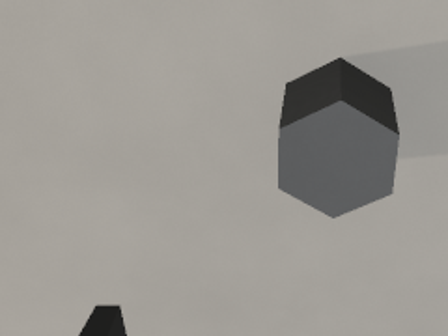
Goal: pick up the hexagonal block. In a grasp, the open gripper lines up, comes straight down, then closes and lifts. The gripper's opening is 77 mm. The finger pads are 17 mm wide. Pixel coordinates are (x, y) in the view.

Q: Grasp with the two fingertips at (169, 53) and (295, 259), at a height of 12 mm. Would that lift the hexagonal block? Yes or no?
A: No
